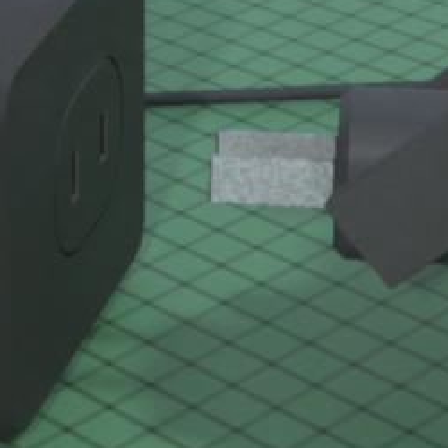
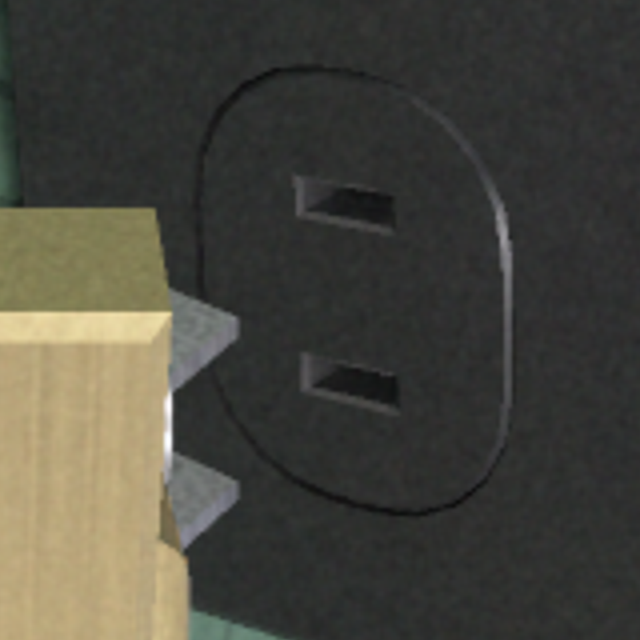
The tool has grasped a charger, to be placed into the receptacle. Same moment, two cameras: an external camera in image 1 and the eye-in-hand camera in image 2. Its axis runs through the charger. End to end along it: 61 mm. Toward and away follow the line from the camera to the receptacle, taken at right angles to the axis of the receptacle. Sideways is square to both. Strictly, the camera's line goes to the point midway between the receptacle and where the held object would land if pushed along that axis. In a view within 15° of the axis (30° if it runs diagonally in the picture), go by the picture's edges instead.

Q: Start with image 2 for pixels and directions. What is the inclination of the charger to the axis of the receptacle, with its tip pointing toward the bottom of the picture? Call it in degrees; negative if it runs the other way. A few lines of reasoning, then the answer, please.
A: Tip at (198, 389)
10 mm back along its center line: (99, 474)
If it were straight, that would be at (96, 446)
The difference has a component of 26.2 px toward the bottom of the picture
At about 16.92 px/mm, that's 26.2 / 16.92 = 1.5 mm
Its rear end leans asin(1.5 / 10) = 9° that way, so its tip points toward the top of the picture
=> -9

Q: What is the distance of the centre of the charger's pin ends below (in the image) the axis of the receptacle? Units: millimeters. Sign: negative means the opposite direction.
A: 0.6

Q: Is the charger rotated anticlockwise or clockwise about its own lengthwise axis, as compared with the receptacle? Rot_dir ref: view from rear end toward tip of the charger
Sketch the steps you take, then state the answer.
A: Across its tip, its midline runs from (157, 371) to (240, 407)
Matched to the receptacle, that would run from (158, 378) to (240, 399)
So it's rolled about 11° clockwise
=> clockwise

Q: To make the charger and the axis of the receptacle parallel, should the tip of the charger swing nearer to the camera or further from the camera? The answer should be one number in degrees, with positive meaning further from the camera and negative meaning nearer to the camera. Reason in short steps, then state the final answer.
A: Tip at (198, 389)
10 mm back along its center line: (99, 474)
If it were straight, that would be at (96, 446)
The difference has a component of 12.9 px further from the camera
At about 11.67 px/mm, that's 12.9 / 11.67 = 1.1 mm
Its rear end leans asin(1.1 / 10) = 6° that way, so its tip points nearer to the camera
=> 6
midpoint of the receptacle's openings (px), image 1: (89, 155)
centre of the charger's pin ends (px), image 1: (212, 164)
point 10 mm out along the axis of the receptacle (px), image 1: (158, 164)
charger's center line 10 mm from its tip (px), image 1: (286, 168)
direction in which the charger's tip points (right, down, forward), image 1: [-0.97, -0.05, 0.22]
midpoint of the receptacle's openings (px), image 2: (347, 295)
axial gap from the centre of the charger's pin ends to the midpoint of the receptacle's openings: 17.7 mm
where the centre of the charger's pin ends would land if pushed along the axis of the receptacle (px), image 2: (360, 298)
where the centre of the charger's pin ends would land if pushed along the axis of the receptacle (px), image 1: (89, 148)

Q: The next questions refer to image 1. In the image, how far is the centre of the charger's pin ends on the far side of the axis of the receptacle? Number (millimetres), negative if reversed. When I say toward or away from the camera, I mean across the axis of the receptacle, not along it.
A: -0.5
